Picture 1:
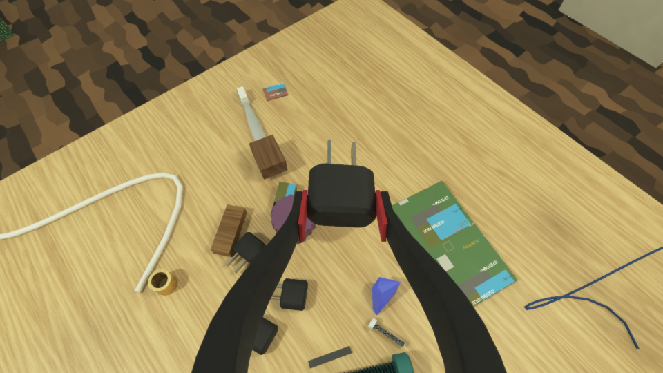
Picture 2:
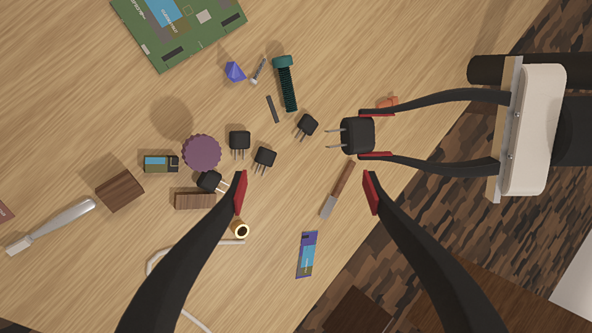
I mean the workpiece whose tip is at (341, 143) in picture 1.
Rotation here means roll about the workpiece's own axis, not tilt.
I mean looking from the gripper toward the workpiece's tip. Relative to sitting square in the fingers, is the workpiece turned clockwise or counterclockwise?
clockwise
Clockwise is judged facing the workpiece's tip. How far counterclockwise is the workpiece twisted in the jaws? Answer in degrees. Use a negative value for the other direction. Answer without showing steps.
6.9
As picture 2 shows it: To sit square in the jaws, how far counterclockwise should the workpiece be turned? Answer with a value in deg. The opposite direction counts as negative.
-6.9
